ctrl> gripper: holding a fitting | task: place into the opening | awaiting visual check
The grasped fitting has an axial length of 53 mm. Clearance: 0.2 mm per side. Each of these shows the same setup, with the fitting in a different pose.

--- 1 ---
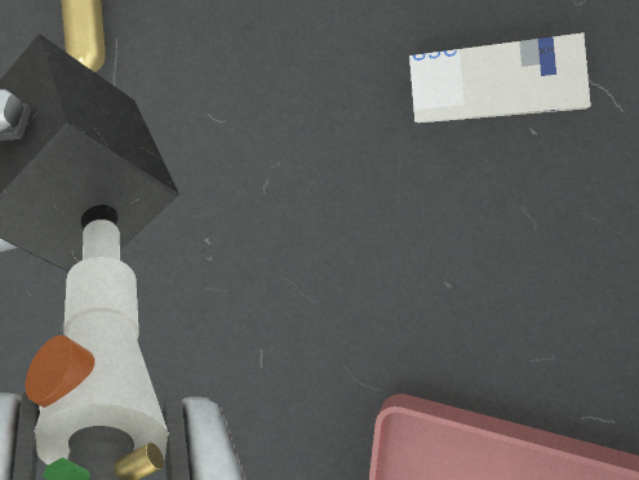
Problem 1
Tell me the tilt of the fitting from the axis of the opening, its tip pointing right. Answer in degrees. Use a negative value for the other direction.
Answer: 11.8
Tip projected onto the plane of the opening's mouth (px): (99, 226)

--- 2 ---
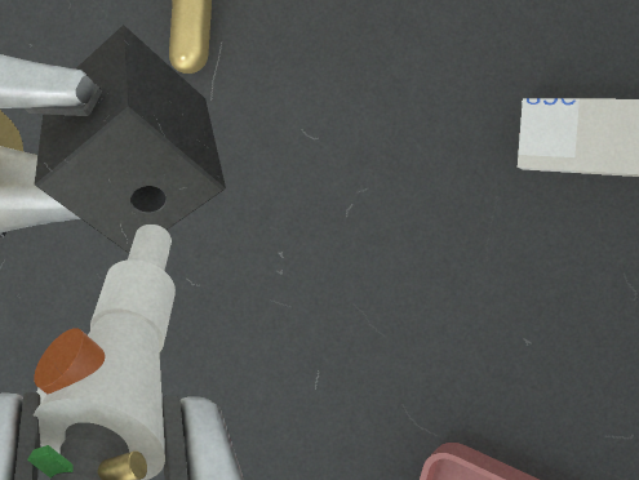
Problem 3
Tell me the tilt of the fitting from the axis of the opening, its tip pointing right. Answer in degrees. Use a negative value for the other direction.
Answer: 14.0
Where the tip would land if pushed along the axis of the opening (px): (149, 186)

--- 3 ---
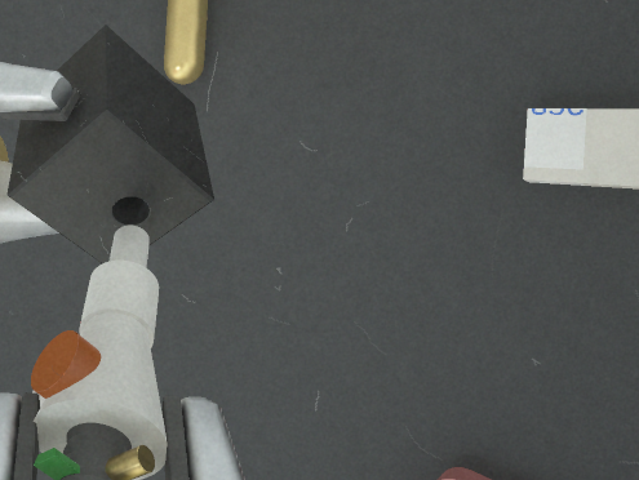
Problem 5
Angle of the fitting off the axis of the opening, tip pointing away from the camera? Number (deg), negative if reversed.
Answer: 0.9
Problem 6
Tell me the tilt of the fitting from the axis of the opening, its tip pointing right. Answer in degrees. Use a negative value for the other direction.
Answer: 8.2
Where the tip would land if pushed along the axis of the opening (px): (131, 223)

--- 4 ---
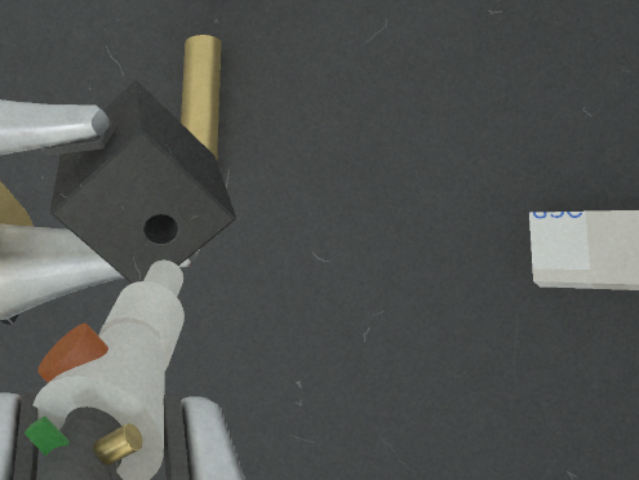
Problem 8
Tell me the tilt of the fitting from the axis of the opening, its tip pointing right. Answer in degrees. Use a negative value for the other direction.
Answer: 17.1
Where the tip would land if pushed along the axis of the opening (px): (161, 235)
